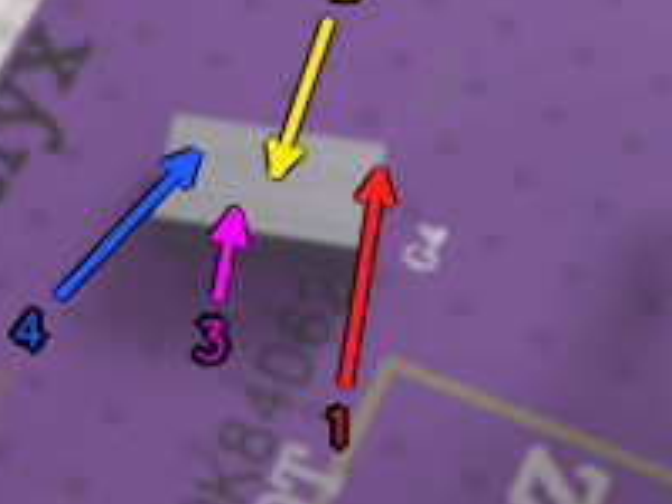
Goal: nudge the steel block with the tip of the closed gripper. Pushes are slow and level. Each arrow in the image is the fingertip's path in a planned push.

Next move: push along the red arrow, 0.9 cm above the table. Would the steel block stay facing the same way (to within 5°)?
No
